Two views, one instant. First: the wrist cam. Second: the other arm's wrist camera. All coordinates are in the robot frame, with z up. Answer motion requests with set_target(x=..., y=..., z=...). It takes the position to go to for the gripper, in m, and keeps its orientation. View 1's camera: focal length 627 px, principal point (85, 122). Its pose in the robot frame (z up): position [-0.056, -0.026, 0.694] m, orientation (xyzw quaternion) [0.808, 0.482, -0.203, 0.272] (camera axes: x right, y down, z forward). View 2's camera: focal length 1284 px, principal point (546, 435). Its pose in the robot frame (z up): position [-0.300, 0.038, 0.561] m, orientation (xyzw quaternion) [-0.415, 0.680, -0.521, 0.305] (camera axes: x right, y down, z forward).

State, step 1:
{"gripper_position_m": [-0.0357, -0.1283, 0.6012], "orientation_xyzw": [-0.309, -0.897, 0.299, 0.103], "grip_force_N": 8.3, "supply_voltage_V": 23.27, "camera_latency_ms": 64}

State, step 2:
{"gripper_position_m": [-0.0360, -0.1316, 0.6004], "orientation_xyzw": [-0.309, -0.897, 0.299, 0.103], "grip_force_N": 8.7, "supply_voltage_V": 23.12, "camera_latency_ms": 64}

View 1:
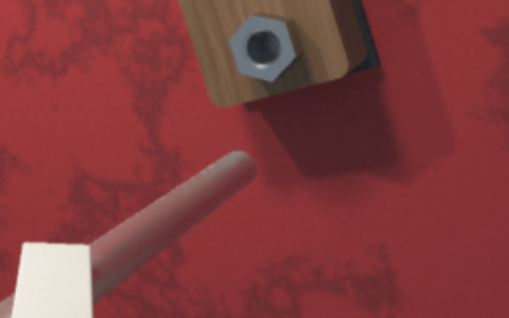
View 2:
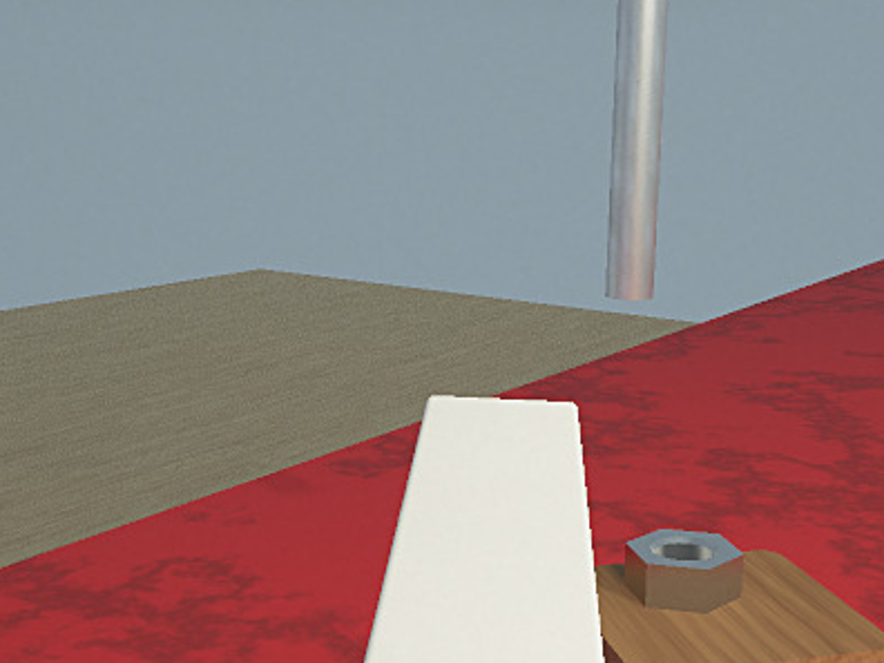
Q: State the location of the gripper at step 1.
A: [-0.0357, -0.1283, 0.6012]

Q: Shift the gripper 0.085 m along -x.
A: set_target(x=-0.1210, y=-0.1316, z=0.6004)
